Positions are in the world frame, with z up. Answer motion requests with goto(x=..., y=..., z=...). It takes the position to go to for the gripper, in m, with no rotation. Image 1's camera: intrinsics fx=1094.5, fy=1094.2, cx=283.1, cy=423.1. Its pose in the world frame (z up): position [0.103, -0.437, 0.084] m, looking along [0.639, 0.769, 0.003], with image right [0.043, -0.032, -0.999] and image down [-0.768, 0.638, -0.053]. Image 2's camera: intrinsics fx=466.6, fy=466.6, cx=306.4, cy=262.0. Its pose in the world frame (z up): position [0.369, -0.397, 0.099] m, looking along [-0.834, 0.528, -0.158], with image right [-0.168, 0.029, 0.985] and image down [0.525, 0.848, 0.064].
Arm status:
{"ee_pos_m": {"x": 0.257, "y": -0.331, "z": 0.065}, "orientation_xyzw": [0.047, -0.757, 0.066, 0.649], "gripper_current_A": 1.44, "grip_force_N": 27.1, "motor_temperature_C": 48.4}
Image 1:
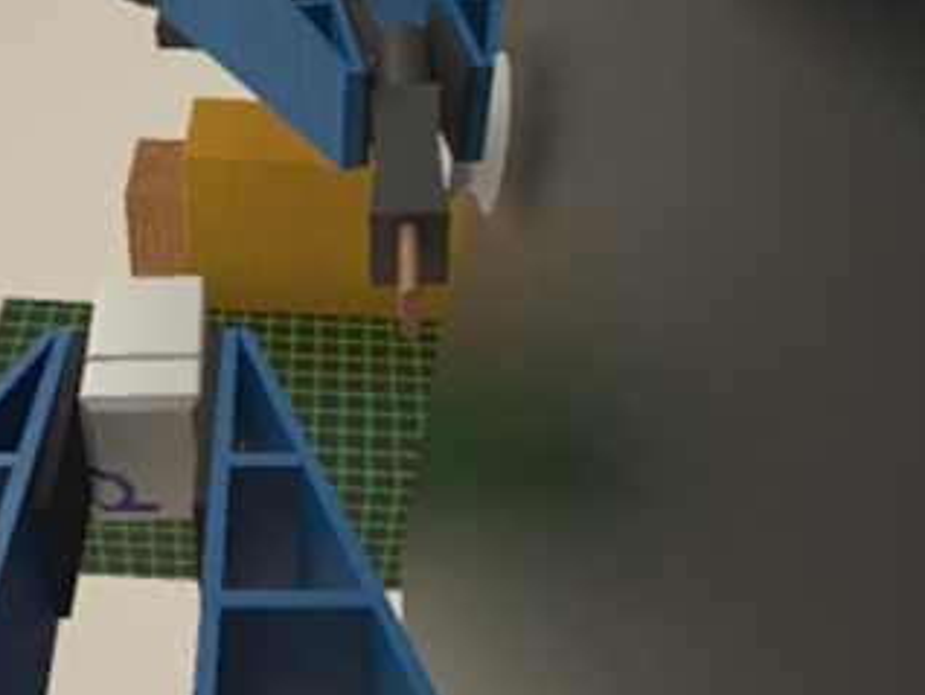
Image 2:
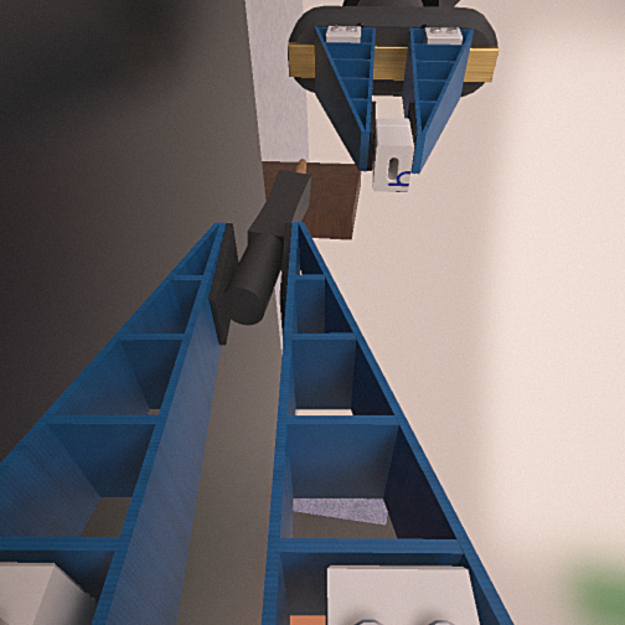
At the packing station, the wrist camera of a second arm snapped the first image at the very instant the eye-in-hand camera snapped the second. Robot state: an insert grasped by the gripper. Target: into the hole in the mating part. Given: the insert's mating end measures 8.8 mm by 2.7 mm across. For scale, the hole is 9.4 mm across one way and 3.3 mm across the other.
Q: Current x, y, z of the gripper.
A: {"x": 0.257, "y": -0.331, "z": 0.065}

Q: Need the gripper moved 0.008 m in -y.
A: goto(x=0.257, y=-0.339, z=0.065)

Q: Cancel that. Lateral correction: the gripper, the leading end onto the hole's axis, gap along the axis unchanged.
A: goto(x=0.254, y=-0.329, z=0.098)
